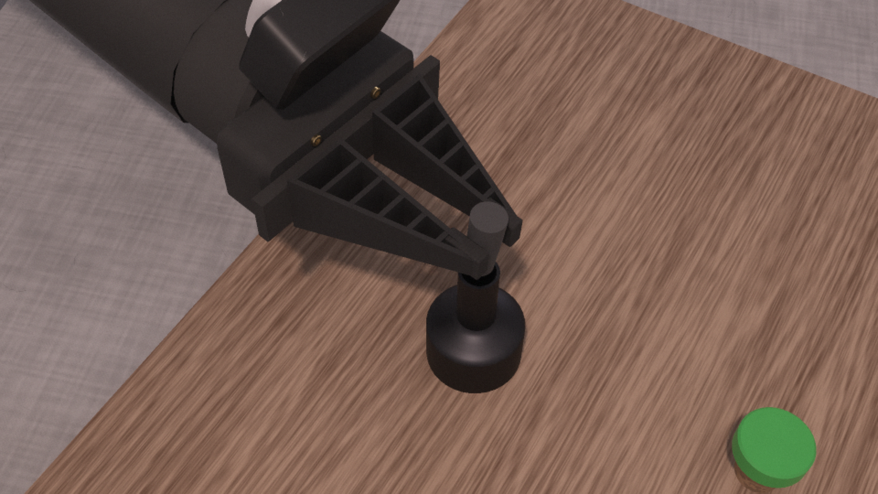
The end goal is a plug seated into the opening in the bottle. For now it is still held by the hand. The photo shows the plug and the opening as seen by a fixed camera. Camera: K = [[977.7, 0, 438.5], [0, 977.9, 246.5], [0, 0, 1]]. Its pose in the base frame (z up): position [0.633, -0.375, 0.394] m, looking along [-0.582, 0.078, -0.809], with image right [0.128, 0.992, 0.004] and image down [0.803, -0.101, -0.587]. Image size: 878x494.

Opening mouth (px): [479, 271]
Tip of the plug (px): [479, 263]
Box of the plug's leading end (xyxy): [464, 251, 493, 276]
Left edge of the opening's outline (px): [461, 270]
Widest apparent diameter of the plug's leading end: 30 px
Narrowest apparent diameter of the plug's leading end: 25 px
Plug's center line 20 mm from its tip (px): [485, 235]
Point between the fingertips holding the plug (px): [500, 250]
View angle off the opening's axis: 35°
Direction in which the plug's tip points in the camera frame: [-0.08, 0.56, 0.83]
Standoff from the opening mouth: 10 mm
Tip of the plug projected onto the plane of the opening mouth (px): [478, 277]
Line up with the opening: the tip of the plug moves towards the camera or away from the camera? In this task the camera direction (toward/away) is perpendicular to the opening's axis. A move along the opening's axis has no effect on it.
Away
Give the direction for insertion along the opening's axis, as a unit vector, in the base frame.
[0.00, 0.00, -1.00]
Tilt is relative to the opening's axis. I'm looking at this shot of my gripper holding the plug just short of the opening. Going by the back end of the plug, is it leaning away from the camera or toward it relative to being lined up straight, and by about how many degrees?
Toward the camera, 2°
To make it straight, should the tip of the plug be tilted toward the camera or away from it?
The tip should be tilted 2° toward the camera.
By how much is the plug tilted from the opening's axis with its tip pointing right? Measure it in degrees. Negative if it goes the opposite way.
-5
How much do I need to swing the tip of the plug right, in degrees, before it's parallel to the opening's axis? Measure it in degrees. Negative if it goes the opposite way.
5
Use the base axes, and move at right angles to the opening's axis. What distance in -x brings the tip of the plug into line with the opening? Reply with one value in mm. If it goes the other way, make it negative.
3
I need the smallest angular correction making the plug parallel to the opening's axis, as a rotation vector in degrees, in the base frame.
[4, -3, 0]
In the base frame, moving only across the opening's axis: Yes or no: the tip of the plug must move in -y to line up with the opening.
No
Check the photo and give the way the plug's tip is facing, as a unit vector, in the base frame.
[-0.04, -0.08, -1.00]
